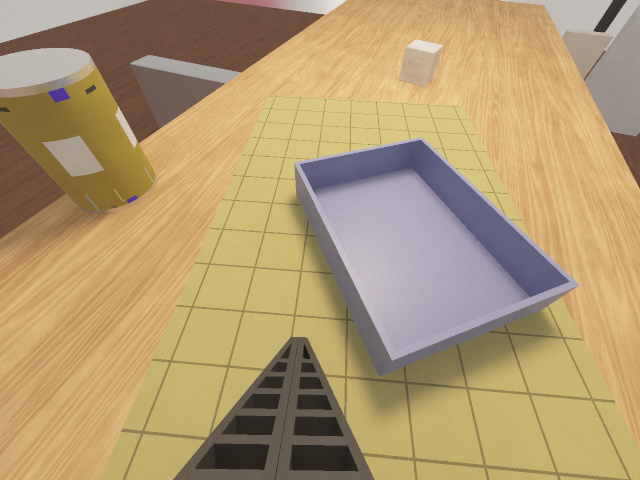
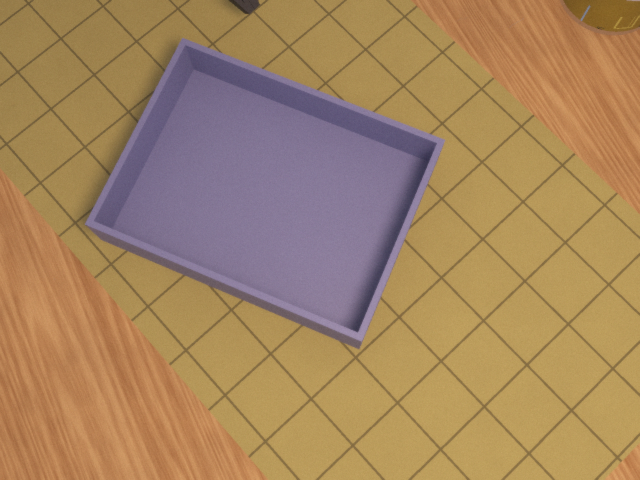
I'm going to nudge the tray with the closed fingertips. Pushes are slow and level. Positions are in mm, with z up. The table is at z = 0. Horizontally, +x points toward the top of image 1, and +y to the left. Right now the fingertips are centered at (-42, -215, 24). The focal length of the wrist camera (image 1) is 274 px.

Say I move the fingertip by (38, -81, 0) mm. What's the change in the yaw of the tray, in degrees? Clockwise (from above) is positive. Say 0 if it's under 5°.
-18

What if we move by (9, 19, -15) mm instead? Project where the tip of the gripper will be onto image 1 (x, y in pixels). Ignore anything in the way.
(271, 336)

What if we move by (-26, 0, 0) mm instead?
(295, 392)
